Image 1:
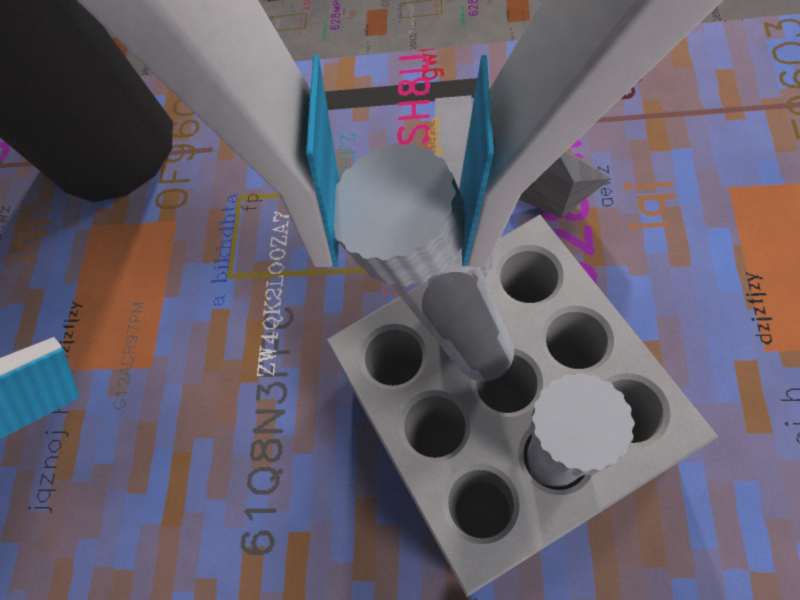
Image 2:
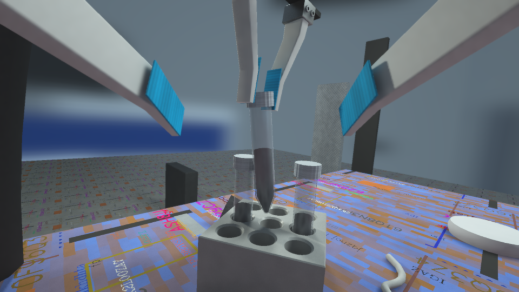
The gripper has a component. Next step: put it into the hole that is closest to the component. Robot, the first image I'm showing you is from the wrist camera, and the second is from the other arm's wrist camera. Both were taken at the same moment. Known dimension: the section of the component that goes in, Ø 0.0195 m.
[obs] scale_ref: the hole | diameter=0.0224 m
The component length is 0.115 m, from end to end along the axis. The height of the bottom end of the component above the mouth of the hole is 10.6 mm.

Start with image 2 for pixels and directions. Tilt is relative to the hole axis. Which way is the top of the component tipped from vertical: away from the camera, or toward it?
toward
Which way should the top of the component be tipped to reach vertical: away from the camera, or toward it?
away
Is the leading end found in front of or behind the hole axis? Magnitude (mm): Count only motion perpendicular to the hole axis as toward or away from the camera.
In front, 1.6 mm
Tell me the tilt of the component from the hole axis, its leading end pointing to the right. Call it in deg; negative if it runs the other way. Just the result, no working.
7
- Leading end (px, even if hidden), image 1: (492, 366)
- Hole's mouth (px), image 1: (506, 381)
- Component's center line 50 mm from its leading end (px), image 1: (463, 318)
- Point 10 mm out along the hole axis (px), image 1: (507, 374)
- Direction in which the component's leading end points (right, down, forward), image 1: [0.30, 0.36, 0.88]
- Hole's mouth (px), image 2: (271, 222)
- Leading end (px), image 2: (266, 212)
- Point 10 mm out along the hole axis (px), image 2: (271, 212)
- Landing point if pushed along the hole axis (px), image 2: (265, 222)
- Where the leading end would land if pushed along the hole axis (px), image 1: (492, 374)
